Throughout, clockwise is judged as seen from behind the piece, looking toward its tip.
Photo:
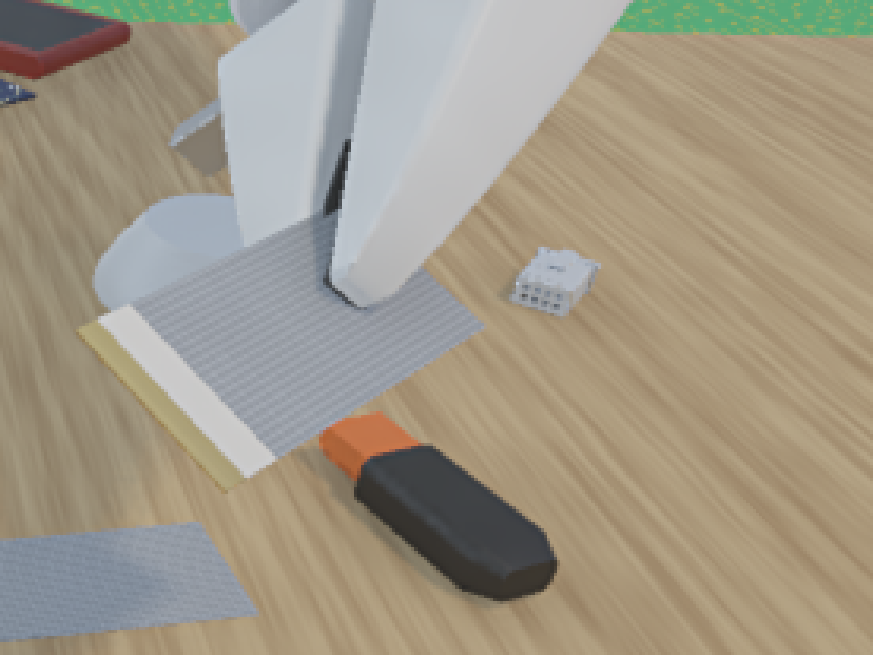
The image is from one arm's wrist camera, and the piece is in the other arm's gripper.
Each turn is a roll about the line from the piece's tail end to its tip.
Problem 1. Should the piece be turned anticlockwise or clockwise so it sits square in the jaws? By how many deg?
anticlockwise, 21°
